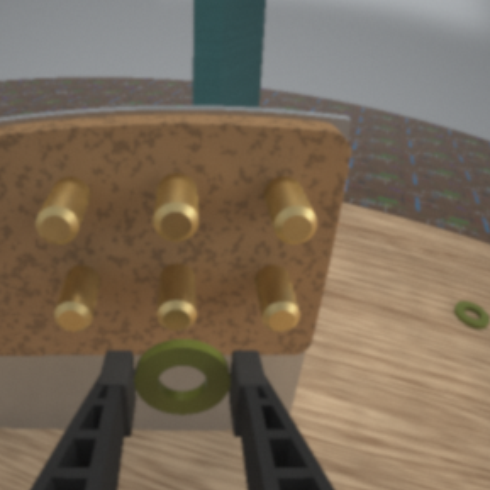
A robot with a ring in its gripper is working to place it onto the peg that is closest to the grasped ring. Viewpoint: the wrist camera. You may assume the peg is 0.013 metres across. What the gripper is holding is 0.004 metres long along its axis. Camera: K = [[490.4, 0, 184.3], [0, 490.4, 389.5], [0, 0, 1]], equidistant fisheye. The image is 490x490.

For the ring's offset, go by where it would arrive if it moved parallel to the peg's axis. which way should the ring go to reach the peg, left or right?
left

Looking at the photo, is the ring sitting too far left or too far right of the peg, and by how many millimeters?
Too far right, 2.0 mm

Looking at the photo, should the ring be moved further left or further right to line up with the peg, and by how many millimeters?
Further left, 2.0 mm

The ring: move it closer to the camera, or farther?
Closer
